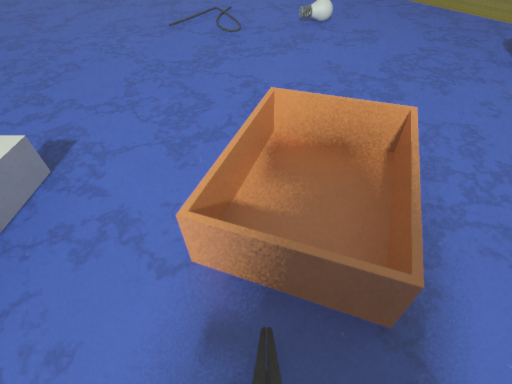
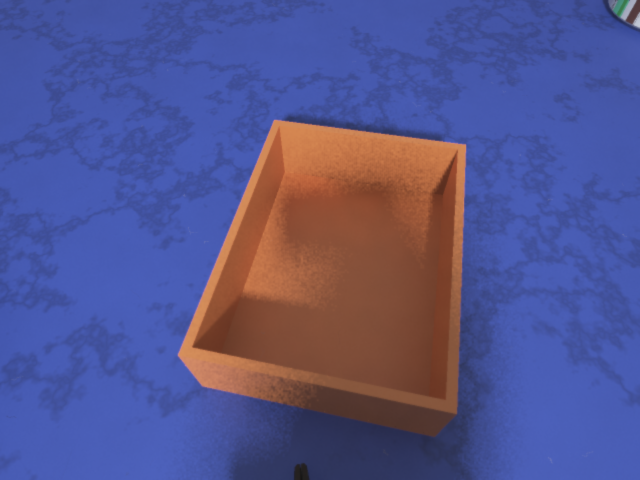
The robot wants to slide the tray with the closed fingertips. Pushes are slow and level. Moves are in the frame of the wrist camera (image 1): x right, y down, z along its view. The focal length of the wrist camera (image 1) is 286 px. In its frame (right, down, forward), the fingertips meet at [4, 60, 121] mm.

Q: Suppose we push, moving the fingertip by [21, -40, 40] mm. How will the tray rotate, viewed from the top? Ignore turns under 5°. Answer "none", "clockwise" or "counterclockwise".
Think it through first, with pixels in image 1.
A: The push goes from [266, 333] to [302, 226].
In image 1, it goes mostly up.
The center of mass is at [314, 183]. Projected to the push's height, it's at [313, 188].
The push's line passes through the center of mass.
Pushing up, through the center of mass, slides it with almost no turn.
Answer: none

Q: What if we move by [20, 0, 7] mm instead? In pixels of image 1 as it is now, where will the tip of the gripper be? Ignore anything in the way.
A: [310, 325]

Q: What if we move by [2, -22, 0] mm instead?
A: [272, 281]

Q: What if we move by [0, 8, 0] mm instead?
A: [266, 352]

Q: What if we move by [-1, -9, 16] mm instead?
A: [263, 298]

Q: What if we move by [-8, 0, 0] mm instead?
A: [248, 333]
